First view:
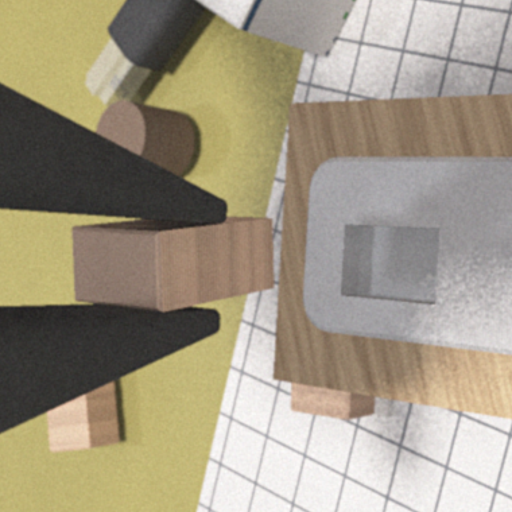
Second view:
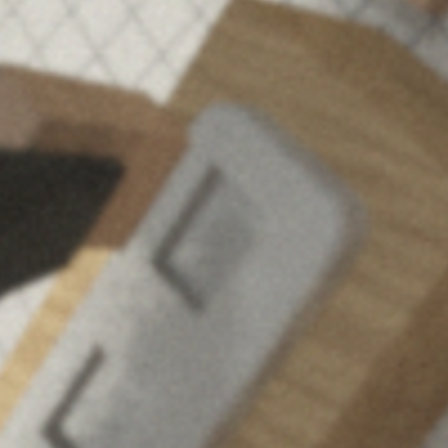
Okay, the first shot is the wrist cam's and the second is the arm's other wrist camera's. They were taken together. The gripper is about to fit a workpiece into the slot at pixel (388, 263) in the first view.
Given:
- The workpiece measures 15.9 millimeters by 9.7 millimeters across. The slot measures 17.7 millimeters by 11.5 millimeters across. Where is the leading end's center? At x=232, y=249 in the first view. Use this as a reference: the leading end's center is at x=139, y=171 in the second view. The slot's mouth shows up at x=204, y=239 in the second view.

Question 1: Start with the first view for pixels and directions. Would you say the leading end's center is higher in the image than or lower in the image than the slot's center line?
higher
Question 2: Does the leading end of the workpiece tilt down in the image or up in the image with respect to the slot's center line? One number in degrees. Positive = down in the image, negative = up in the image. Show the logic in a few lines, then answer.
Leading end at x=232, y=249
20 mm back along its center line: x=124, y=266
If it were straight, that would be at x=124, y=245
The difference has a component of 20.7 px down in the image
At about 7.98 px/mm, that's 20.7 / 7.98 = 2.6 mm
Its back end leans asin(2.6 / 20) = 7° that way, so its leading end points up in the image
Answer: -7
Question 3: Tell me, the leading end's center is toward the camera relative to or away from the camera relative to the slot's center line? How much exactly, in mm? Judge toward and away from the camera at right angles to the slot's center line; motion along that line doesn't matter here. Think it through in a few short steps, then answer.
The first view: leading end at x=232, y=249, slot at x=388, y=263
The second view: leading end at x=139, y=171, slot at x=204, y=239
Let g be the gap along the axis, d the offset away from the first view's camera, and s the offset downward in the first view
s ≈ -1.2 mm
In the first view it looks 22.3 mm out along the axis: 0.54 g + 0.84 d + 0.01 s = 22.3
In the second view it looks 7.2 mm out along the axis: 0.6 g - 0.51 d + 0.62 s = 7.2
Solving: g = 23.2 mm, d = 11.7 mm
Answer: away, 11.7 mm
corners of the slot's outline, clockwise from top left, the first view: x=344, y=224, x=439, y=228, x=435, y=304, x=340, y=295
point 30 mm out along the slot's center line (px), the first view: x=263, y=259
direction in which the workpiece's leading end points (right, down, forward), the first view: [0.55, -0.07, 0.83]
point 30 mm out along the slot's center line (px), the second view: x=46, y=246
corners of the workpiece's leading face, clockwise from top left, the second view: x=151, y=97, x=192, y=142, x=127, y=246, x=89, y=199
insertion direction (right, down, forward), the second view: [0.54, 0.06, 0.84]
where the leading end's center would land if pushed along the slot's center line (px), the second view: x=253, y=175
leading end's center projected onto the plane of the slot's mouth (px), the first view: x=329, y=253
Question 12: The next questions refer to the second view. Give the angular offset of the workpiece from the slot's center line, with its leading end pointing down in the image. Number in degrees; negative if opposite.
4
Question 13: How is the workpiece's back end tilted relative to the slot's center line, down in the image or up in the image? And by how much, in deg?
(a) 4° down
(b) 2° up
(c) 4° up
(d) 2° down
c
